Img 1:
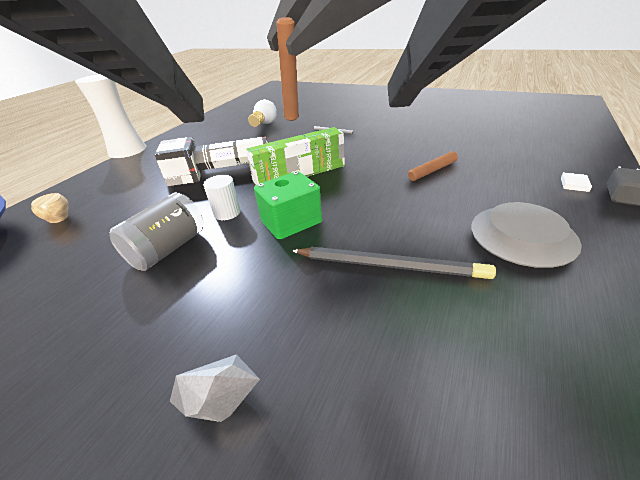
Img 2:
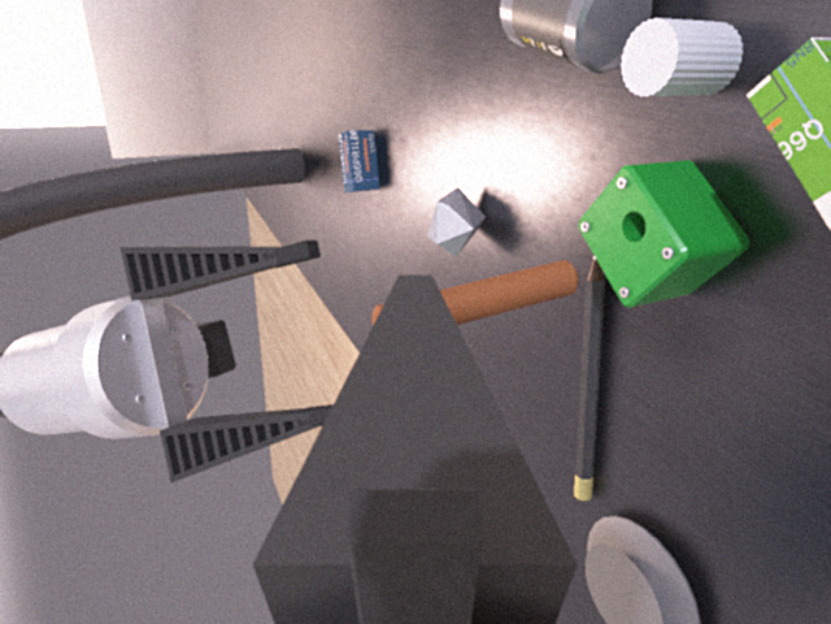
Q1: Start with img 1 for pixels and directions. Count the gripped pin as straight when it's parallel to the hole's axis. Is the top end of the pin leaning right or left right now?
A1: Right
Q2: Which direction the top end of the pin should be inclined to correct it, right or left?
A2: It should be inclined to the left.
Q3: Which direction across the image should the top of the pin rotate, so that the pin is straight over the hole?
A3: Left
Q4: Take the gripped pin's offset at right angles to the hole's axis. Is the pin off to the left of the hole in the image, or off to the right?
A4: It's off to the right.
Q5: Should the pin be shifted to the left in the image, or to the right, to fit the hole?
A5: It should be shifted to the left.
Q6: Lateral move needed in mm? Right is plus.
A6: -14.4 mm
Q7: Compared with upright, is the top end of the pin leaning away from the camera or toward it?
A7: toward
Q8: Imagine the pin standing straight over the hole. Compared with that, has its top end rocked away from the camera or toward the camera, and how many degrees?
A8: Toward the camera, 8 degrees.
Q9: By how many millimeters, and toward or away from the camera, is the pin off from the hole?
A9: 14.3 mm away from the camera.
